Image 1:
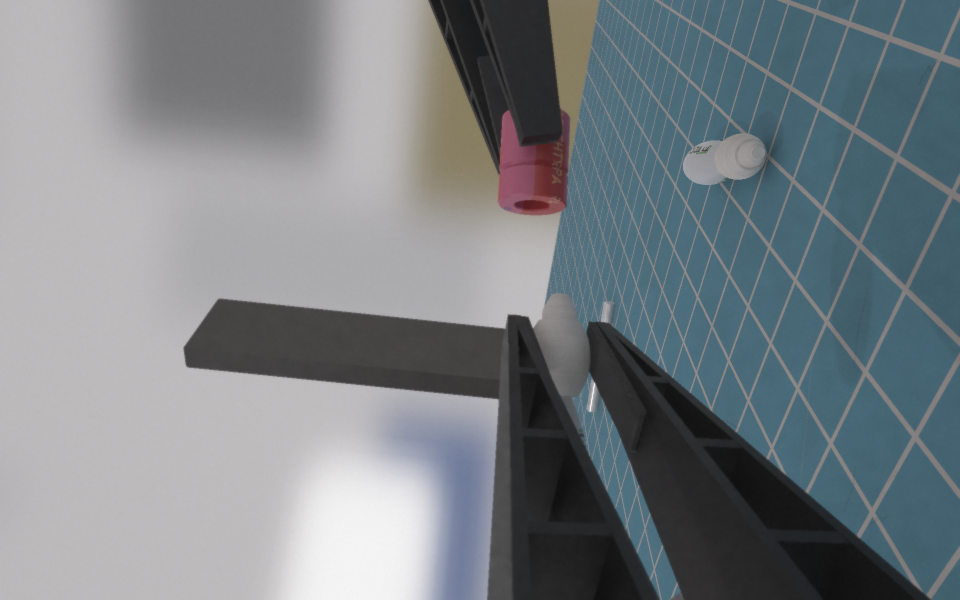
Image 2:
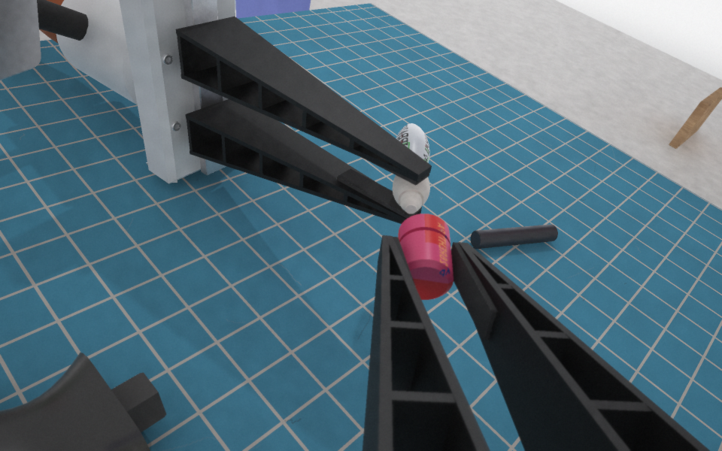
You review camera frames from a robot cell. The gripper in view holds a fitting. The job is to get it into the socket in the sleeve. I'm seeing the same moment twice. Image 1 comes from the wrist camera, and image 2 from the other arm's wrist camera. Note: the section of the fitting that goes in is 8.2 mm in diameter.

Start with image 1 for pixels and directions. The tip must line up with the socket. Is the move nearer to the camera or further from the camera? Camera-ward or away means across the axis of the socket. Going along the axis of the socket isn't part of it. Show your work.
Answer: Image 1: tip at (560, 295), socket at (532, 205)
Image 2: tip at (411, 209), socket at (423, 233)
Let g be the gap along the axis, d the offset away from image 1's camera, and s the offset to the right in image 1
s ≈ 7.7 mm
In image 1 it looks 20.7 mm out along the axis: 0.95 g + 0.3 d - 0.01 s = 20.7
In image 2 it looks -4.5 mm across the axis (right is positive): 0.9 d - 0.44 s = -4.5
Solving: g = 22.3 mm, d = -1.2 mm
Final answer: further
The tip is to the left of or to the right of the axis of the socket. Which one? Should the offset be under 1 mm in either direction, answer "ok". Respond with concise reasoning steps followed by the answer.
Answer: Tip at (560, 295), socket at (532, 205)
Gap along the axis ≈ 22.1 mm
Pushed straight in, it lands at (564, 205)
Its miss has a component of 31.8 px to the right
Scale that way ≈ 4.12 px/mm
Offset = 31.8 / 4.12 = 7.7 mm
Final answer: right
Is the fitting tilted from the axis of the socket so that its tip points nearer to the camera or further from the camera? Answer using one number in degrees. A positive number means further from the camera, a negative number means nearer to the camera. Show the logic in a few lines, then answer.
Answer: If it were straight, the fitting would be seen about 80° from end-on
It's seen about 80° from end-on
Its tail end leans 80 - 80 = 0°
Final answer: 0
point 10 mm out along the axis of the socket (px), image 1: (530, 245)
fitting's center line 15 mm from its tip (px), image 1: (557, 358)
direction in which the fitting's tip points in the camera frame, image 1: [0.06, -0.98, 0.16]
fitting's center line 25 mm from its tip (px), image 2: (411, 173)
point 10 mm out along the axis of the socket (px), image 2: (423, 215)
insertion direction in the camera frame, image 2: [-0.08, 0.62, -0.78]
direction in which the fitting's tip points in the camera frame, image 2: [-0.08, 0.62, -0.78]
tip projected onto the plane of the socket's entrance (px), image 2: (410, 247)
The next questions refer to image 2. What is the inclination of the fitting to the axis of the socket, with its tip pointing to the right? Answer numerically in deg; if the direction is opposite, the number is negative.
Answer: 0
